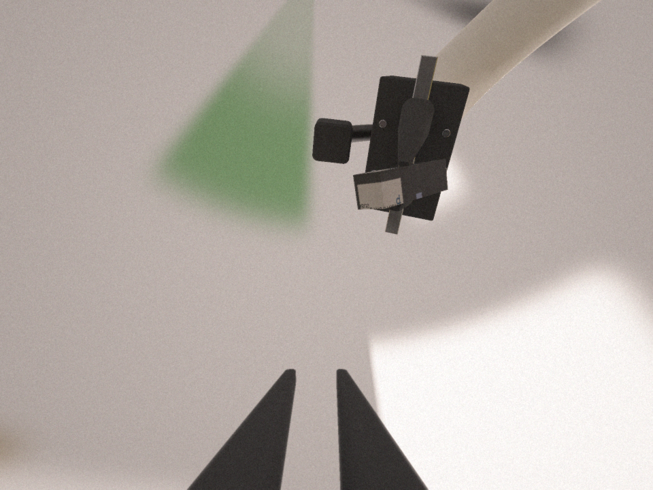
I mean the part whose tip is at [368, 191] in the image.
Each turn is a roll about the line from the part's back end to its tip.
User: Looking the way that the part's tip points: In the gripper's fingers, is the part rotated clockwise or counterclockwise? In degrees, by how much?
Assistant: clockwise, 22 degrees

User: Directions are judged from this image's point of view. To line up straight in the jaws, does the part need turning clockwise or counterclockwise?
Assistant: clockwise
